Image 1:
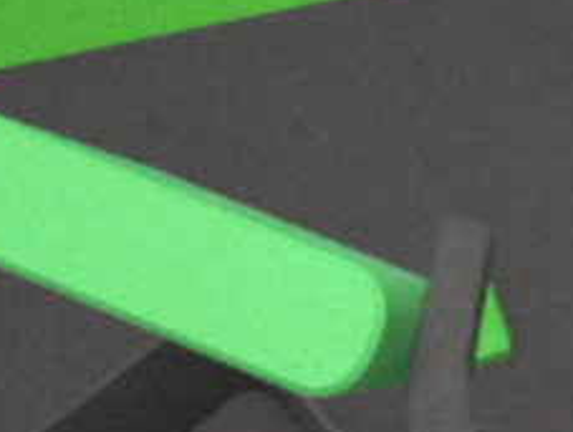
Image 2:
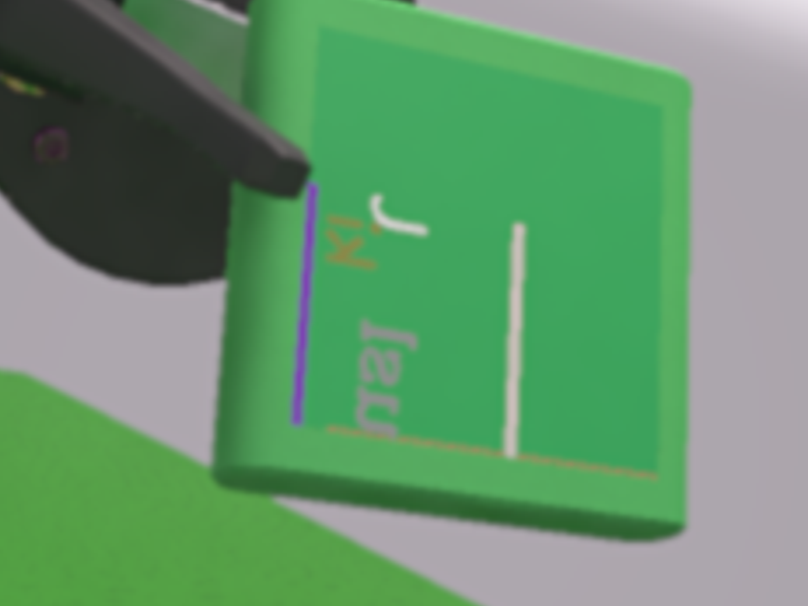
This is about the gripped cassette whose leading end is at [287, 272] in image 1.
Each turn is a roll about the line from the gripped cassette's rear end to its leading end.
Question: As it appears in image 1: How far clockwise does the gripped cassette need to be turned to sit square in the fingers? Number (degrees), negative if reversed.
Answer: -19
